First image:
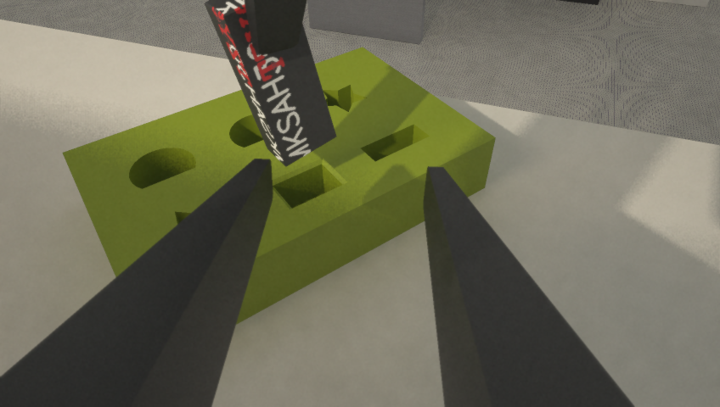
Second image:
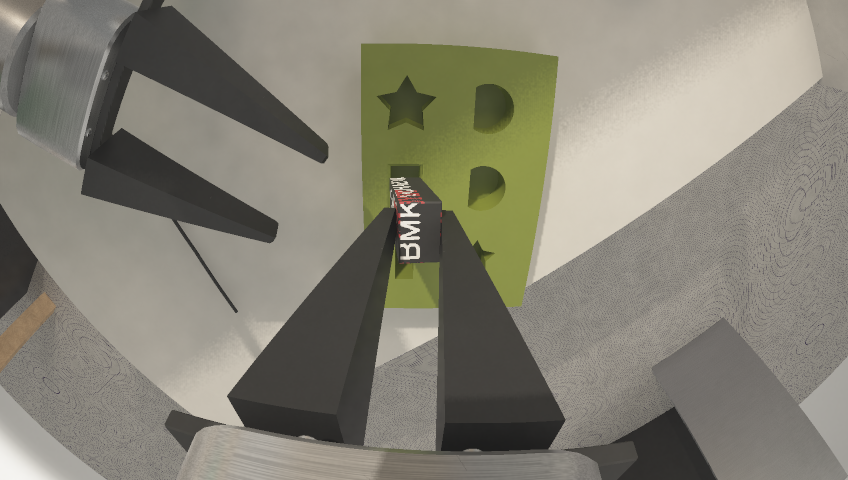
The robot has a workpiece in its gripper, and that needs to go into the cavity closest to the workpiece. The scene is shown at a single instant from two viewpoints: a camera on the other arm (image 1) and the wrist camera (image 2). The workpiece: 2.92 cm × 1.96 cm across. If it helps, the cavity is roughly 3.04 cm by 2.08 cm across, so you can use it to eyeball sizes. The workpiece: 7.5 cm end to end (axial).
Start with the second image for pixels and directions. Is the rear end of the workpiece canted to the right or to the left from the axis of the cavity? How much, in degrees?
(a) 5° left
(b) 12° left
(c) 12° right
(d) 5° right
d
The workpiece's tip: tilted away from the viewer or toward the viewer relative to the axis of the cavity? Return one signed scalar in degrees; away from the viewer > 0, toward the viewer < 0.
+9
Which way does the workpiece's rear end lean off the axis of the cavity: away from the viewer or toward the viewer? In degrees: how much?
toward, 9°
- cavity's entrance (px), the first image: [307, 182]
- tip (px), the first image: [302, 143]
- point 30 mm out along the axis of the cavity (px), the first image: [301, 136]
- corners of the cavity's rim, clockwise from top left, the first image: [272, 182], [321, 161], [342, 181], [291, 205]
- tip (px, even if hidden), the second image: [404, 199]
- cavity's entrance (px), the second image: [404, 187]
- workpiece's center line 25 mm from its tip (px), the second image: [408, 208]
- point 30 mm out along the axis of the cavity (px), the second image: [404, 202]
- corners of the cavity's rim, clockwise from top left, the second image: [390, 166], [420, 167], [418, 207], [390, 206]
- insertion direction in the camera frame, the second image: [-0.05, -0.45, 0.89]
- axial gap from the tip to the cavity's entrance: 26 mm
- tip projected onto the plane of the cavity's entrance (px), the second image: [404, 186]
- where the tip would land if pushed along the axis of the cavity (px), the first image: [306, 182]
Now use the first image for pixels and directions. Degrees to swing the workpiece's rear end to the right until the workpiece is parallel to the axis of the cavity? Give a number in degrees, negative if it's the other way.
+11
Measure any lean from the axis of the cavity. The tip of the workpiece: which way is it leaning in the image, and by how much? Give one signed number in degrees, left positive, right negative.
-11°
